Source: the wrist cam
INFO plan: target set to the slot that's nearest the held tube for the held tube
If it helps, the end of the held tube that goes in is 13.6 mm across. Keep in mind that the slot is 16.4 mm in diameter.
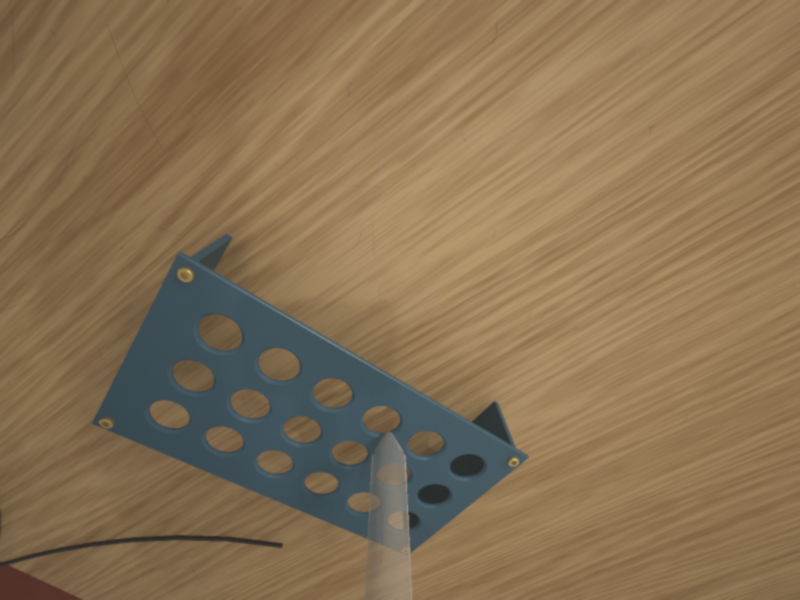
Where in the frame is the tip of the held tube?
(388, 434)
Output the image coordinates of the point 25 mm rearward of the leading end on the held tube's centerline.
(388, 486)
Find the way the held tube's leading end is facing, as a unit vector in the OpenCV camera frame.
[-0.03, -0.43, 0.90]
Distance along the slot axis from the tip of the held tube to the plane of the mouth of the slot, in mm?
1.9 mm
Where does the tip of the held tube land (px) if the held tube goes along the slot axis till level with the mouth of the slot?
(388, 431)
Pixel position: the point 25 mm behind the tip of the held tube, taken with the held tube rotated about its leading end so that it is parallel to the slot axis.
(388, 486)
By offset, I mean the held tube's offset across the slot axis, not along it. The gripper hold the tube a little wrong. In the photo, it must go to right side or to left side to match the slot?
Left side
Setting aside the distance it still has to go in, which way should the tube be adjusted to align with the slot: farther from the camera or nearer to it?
Nearer
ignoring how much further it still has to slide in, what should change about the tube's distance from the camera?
make it closer
